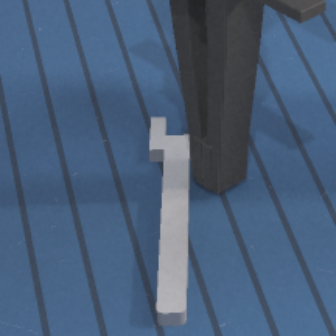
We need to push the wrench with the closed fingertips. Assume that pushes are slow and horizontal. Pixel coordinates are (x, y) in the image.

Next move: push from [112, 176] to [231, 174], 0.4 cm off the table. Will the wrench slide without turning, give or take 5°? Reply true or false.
false
